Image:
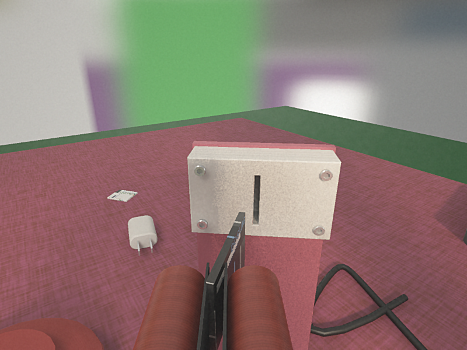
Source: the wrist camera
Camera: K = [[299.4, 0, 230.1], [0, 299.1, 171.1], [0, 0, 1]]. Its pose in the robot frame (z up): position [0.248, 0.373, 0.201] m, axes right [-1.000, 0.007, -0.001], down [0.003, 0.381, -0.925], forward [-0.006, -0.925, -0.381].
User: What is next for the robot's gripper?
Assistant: Swing the held SD card's rear end 10° right and 2° closer to the camera, pivoting on its leading end. Shift the held SD card 0.0045 m right and 0.0012 m farther from the camera. Then guide it straight in.

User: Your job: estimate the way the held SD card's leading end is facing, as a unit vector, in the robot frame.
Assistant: [-0.28, -0.96, 0.04]

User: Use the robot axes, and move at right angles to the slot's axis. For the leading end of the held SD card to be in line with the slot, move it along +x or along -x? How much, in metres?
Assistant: 0.0044 m -x

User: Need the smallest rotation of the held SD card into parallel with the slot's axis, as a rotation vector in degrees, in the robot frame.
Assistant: [2, 0, 10]

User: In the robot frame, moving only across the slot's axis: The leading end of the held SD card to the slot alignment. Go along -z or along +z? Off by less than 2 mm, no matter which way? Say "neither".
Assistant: neither

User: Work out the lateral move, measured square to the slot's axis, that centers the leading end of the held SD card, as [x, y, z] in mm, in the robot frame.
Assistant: [-4.4, 0.5, -1.4]

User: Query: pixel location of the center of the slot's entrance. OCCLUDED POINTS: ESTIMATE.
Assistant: [256, 201]

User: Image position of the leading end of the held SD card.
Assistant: [242, 241]

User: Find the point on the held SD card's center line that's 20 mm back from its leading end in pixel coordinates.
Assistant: [225, 284]

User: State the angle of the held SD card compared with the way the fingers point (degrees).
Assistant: 16

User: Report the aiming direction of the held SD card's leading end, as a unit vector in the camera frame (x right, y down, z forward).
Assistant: [0.27, -0.40, 0.88]

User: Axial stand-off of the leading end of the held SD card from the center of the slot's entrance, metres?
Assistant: 0.0325 m

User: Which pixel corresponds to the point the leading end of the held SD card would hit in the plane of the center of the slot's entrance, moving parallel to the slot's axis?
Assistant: [246, 197]

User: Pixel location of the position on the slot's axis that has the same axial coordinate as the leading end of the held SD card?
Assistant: [255, 245]

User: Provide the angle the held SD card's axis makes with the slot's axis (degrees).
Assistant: 10

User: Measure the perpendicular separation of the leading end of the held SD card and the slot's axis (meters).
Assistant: 0.0046
